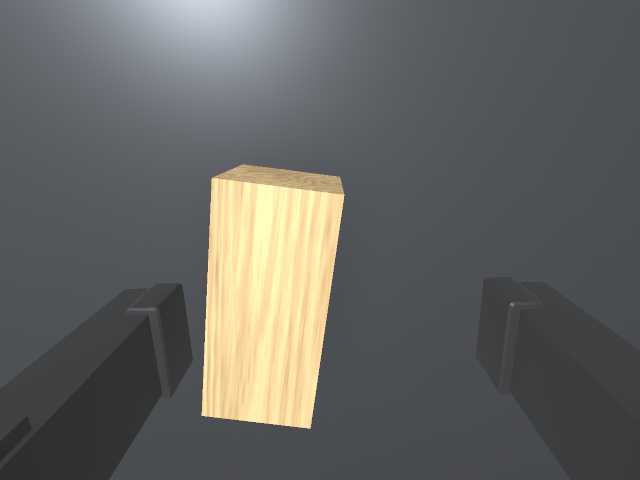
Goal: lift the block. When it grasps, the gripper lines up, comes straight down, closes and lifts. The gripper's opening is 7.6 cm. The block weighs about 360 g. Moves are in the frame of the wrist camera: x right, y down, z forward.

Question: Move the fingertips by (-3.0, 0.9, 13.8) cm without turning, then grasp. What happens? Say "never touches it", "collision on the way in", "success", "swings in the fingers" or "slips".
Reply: success

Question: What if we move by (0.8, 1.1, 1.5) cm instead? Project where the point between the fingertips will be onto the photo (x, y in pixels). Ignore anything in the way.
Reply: (355, 345)

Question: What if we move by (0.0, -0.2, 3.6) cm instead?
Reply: (328, 294)
